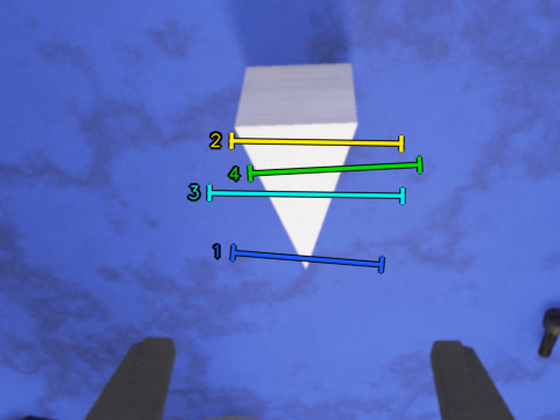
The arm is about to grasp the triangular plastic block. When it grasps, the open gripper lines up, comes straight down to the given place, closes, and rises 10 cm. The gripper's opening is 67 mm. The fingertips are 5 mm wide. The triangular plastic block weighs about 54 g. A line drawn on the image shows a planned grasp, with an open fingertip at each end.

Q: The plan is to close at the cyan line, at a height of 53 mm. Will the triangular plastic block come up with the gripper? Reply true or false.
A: false
